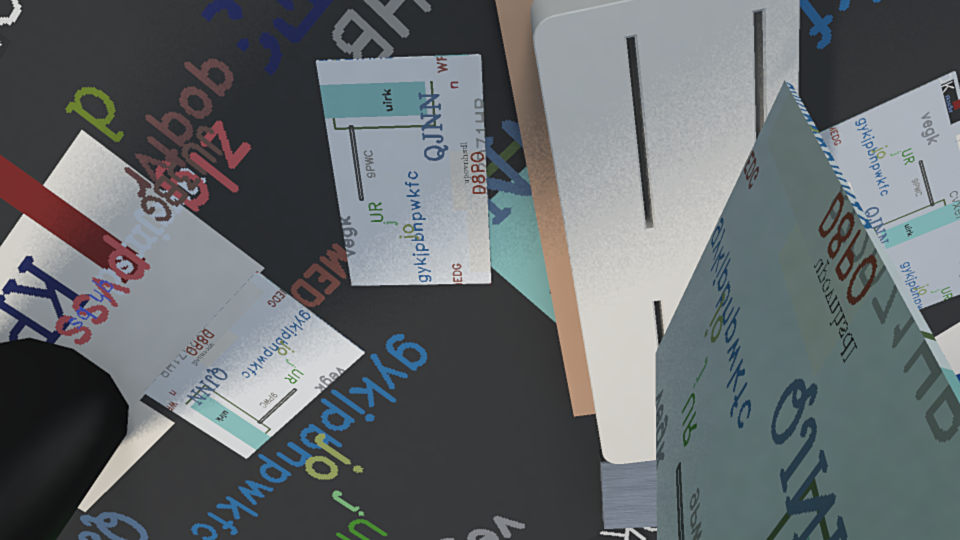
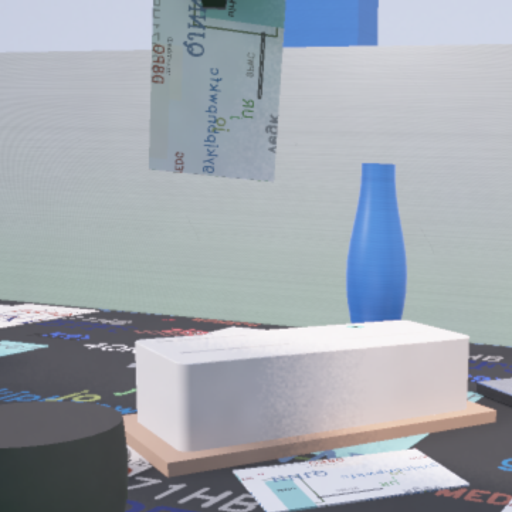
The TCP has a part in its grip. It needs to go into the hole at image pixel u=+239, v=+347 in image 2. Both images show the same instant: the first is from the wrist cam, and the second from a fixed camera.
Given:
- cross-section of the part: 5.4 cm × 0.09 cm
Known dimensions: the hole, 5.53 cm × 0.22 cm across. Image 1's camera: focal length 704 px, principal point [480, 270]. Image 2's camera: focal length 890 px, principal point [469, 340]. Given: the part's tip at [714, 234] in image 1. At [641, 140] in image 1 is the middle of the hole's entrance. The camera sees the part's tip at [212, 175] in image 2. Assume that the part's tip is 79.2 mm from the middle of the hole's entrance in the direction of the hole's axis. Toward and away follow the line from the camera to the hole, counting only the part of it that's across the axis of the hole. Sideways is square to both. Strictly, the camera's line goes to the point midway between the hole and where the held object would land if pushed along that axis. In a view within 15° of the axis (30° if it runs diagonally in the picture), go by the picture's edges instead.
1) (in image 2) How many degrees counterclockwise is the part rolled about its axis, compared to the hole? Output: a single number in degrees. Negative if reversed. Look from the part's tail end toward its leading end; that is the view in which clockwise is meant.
-25

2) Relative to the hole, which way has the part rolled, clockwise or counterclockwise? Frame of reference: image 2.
clockwise

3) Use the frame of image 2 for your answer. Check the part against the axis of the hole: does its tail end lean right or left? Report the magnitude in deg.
right, 3 degrees

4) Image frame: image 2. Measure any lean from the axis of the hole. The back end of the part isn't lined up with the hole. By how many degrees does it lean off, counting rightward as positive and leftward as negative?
+3°

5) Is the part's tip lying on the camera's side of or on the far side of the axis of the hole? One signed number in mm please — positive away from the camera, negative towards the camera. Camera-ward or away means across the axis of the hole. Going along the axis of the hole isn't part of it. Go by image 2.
-3.4

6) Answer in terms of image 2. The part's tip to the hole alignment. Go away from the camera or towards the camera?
away

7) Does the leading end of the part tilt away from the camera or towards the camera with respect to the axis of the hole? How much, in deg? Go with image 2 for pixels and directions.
away, 9 degrees

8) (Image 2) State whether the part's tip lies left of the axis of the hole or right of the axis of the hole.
left
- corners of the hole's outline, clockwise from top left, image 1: [626, 39], [635, 37], [653, 227], [646, 229]
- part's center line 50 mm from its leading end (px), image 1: [748, 452]
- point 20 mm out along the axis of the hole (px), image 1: [653, 167]
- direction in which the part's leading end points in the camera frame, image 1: [0.20, -0.52, 0.83]
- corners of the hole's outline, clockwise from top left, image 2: [181, 352], [291, 343], [293, 343], [182, 353]
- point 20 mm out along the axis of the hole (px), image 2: [239, 305]
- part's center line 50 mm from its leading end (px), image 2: [217, 59]
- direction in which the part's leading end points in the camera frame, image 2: [-0.13, 0.95, 0.30]
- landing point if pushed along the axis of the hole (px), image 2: [214, 349]
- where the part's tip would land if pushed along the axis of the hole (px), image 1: [641, 98]

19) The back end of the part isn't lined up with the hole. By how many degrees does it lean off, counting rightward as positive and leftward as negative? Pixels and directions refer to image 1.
-9°

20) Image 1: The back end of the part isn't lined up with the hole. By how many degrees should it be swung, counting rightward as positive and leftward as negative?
+9°
